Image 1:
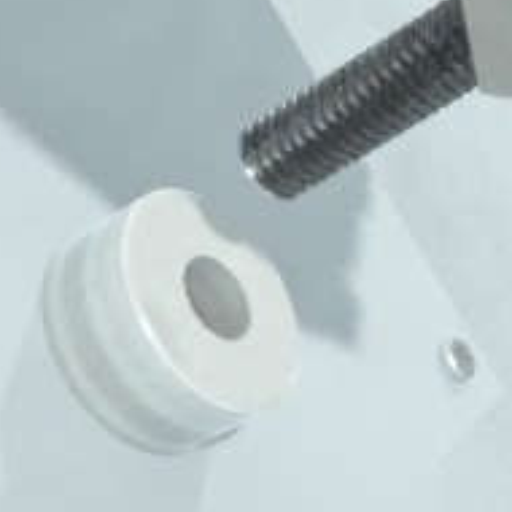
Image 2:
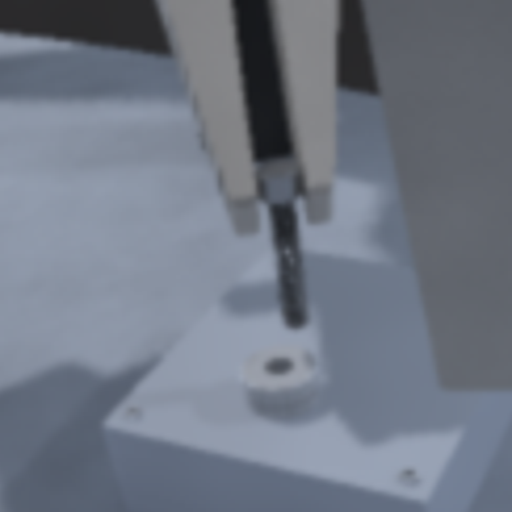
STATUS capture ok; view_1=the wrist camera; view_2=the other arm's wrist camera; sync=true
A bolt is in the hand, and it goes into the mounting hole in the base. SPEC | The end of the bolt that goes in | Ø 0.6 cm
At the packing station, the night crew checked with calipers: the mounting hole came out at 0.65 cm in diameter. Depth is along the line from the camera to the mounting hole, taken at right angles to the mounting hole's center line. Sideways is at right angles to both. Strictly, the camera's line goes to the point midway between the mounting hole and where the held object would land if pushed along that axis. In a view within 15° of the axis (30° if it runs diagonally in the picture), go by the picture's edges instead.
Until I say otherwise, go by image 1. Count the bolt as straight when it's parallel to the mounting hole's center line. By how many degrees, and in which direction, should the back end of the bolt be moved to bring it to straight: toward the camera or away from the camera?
2°, away from the camera
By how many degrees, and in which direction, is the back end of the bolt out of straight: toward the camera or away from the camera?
2°, toward the camera
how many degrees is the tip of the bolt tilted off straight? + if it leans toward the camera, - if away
-2°
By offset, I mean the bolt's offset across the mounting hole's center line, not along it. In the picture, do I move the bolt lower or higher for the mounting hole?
Move it lower in the picture.
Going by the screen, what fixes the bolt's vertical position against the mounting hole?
Bring it lower
